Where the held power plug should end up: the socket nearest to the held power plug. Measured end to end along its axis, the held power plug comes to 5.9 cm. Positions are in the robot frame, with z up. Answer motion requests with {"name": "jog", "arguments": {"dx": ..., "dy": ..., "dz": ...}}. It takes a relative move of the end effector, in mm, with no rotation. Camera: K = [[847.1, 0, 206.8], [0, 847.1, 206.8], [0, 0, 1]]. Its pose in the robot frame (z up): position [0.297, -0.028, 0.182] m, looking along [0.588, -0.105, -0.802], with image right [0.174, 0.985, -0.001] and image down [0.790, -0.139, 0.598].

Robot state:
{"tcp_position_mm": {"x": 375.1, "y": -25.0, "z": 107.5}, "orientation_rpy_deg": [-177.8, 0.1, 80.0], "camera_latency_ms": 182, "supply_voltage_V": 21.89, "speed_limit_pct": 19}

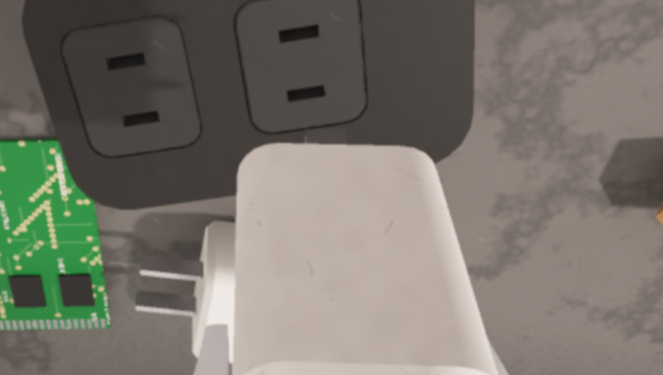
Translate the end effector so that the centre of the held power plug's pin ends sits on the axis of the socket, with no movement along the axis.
{"name": "jog", "arguments": {"dx": -1.9, "dy": 0.0, "dz": 0.0}}
